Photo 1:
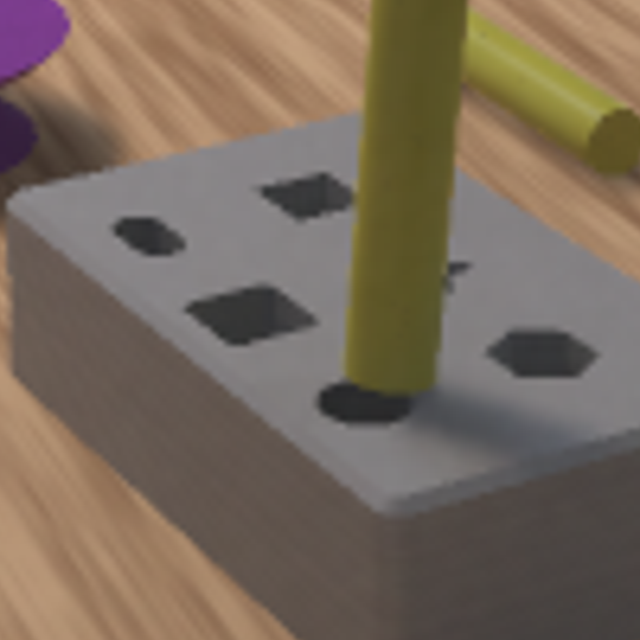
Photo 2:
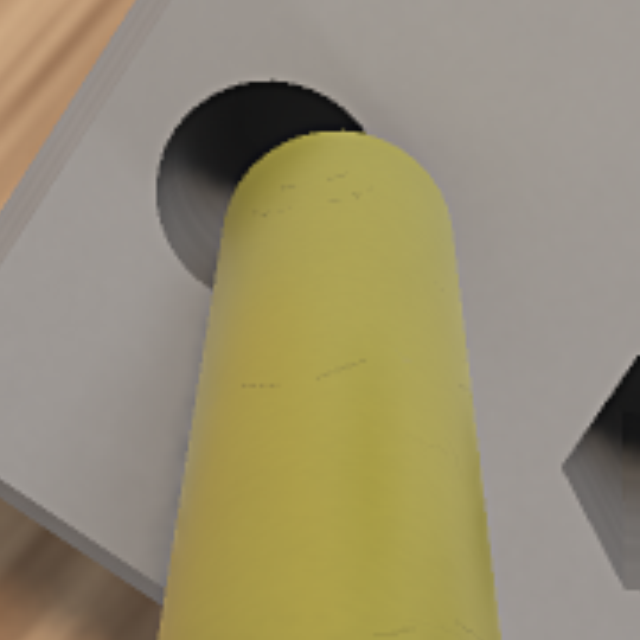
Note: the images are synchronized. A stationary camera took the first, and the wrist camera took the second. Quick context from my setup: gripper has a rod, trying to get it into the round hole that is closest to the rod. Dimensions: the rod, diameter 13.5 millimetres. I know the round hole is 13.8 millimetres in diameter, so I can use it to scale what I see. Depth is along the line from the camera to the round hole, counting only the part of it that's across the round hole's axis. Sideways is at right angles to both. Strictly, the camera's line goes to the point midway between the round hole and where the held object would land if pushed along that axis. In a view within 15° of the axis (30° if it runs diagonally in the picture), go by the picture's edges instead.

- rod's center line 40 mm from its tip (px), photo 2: (331, 535)

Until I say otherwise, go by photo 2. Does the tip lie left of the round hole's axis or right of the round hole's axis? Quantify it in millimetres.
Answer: right, 4.7 mm

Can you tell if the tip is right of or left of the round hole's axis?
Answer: right
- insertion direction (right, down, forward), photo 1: [0.03, 0.97, 0.24]
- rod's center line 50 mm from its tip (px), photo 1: (416, 36)
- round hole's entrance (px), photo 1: (364, 402)
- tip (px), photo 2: (337, 243)
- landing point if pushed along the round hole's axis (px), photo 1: (390, 393)

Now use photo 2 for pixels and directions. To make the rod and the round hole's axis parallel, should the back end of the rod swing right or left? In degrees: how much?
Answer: left, 6°

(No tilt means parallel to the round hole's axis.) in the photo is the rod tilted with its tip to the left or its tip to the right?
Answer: left
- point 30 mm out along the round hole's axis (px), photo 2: (192, 357)
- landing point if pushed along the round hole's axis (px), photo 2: (342, 228)
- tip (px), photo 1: (390, 373)
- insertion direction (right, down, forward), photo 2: [0.11, -0.09, 0.99]
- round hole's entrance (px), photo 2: (270, 194)
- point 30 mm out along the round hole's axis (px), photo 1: (364, 206)

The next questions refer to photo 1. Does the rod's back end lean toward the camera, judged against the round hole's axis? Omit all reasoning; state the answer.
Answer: no

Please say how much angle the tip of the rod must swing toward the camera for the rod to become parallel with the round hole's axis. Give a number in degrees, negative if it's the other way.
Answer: -4

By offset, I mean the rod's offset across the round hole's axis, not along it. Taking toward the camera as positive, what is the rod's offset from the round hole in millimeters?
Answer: -3.1 mm

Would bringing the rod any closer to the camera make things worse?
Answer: No

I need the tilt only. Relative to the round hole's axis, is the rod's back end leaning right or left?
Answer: right

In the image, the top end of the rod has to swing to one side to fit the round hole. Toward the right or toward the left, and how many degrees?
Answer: Toward the left, 4°
